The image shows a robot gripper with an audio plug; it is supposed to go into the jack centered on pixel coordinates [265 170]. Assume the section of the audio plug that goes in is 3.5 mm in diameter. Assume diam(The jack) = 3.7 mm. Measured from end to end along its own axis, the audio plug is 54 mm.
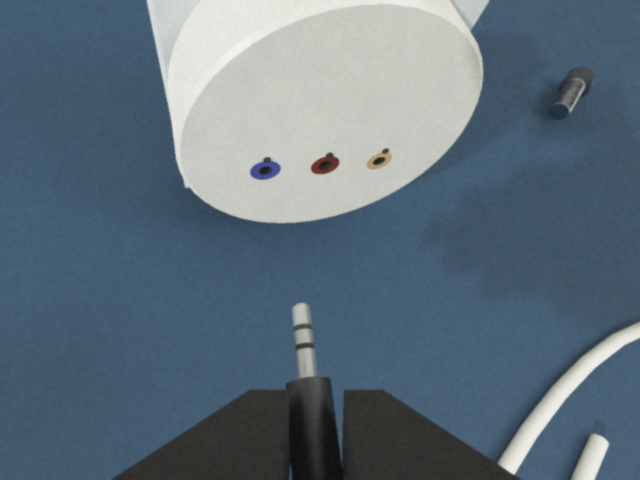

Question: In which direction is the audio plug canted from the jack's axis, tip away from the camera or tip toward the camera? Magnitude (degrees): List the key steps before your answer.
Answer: If it were straight, the audio plug would be seen about 77° from end-on
It's seen about 68° from end-on
Its tail end leans 77 - 68 = 9° toward the camera, so its tip points away from the camera
=> away, 9 degrees
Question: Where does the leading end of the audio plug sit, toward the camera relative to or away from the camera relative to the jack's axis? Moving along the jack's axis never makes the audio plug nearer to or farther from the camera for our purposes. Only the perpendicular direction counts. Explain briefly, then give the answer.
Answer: Tip at (300, 305), jack at (265, 170)
Gap along the axis ≈ 38.8 mm
Pushed straight in, it lands at (262, 148)
Its miss has a component of 22.1 px toward the camera
Scale that way ≈ 2.46 px/mm
Offset = 22.1 / 2.46 = 9.0 mm
=> toward
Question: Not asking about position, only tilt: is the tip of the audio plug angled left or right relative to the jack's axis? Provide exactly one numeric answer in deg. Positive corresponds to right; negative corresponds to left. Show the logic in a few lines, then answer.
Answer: Tip at (300, 305)
20 mm back along its center line: (312, 421)
If it were straight, that would be at (328, 418)
The difference has a component of 16.2 px left
At about 6.03 px/mm, that's 16.2 / 6.03 = 2.7 mm
Its tail end leans asin(2.7 / 20) = 8° that way, so its tip points right
=> +8
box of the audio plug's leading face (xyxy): [294, 303, 306, 308]
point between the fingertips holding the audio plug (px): (316, 422)
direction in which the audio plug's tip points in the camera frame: [-0.12, -0.83, 0.55]
